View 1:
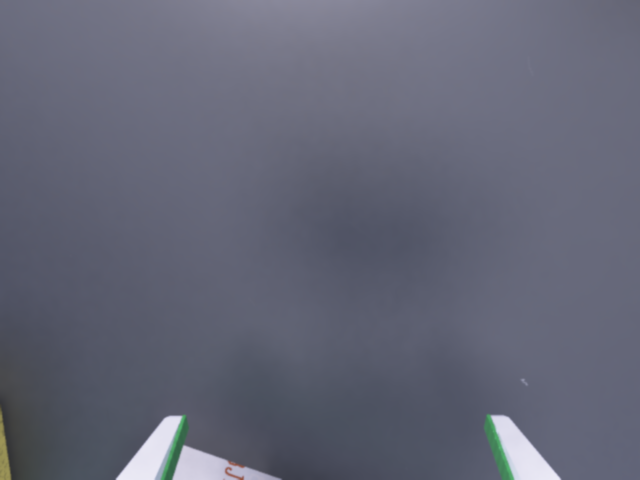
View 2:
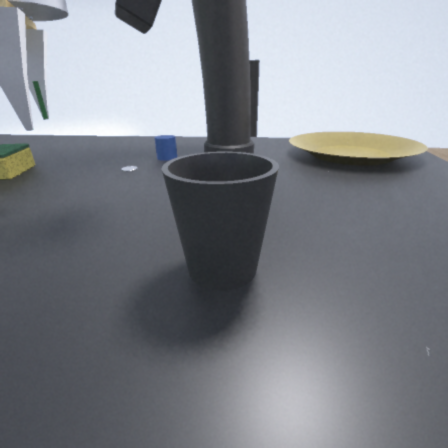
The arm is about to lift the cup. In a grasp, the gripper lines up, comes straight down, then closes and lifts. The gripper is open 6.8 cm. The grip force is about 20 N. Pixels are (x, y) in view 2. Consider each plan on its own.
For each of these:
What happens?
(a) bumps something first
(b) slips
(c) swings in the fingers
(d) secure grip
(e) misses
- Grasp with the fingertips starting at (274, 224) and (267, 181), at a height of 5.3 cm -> b
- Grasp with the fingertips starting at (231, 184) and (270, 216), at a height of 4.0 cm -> a
